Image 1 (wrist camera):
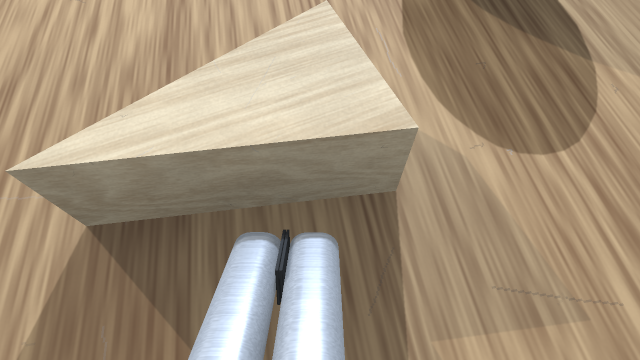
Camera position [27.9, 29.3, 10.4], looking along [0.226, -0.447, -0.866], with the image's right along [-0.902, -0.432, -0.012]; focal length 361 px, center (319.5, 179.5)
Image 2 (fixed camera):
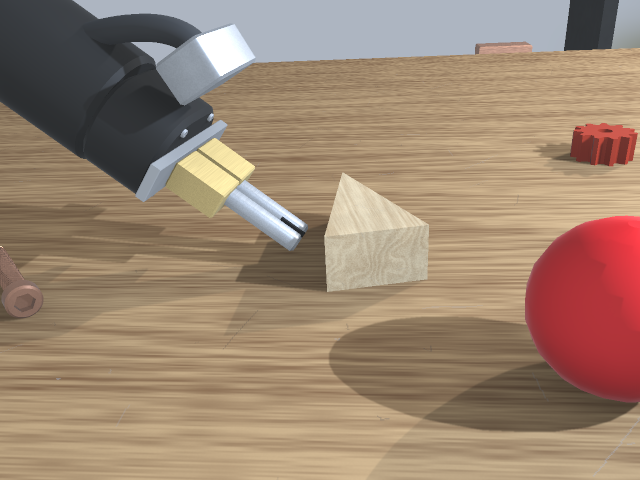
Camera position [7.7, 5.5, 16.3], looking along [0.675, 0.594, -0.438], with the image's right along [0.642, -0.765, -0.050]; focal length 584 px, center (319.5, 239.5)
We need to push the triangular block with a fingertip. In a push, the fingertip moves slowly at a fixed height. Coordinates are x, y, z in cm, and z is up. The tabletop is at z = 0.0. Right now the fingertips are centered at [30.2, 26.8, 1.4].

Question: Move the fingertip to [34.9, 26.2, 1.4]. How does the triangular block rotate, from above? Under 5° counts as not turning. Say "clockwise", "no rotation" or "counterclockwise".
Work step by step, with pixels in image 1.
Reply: The push goes from [287, 244] to [153, 164].
In image 1, it goes mostly left.
The center of mass is at [269, 128]. Projected to the push's height, it's at [270, 133].
The push's line passes below the center of mass.
Pushing left, below the center of mass, turns it clockwise.
Answer: clockwise
